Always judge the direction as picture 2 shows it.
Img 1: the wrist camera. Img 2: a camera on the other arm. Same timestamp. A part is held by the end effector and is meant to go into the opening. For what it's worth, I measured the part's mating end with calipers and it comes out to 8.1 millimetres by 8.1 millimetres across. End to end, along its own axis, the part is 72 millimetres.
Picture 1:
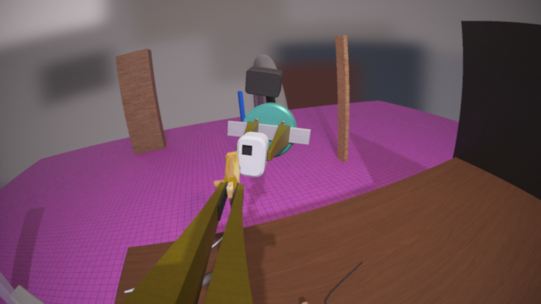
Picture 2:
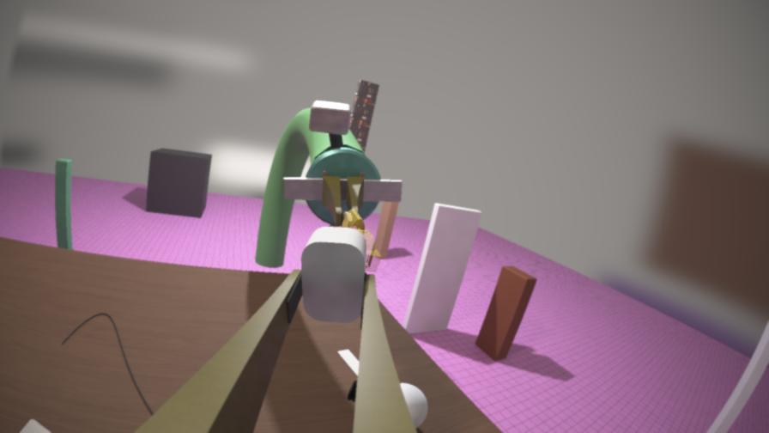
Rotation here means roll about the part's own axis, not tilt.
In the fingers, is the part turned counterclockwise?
no
